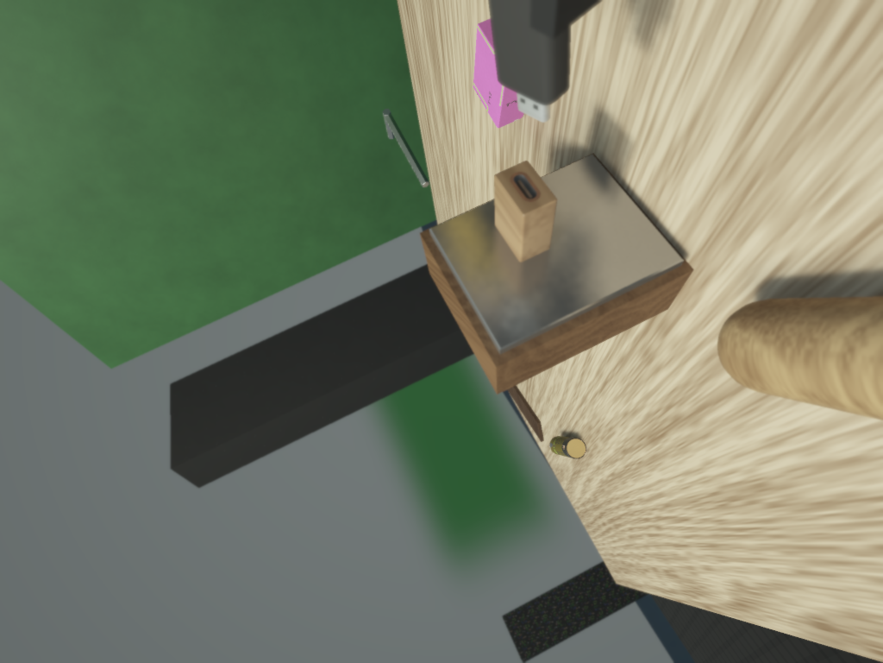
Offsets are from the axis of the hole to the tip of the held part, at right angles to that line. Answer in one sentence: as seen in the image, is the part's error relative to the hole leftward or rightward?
Its error is rightward.
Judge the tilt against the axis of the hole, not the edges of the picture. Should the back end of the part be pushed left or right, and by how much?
Right, 6°
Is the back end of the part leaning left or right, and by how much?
Left, 6°
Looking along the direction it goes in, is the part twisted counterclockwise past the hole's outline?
Yes.
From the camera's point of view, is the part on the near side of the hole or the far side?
The near side.
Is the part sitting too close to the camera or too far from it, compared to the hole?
Too close
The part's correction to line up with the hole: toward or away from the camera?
Away
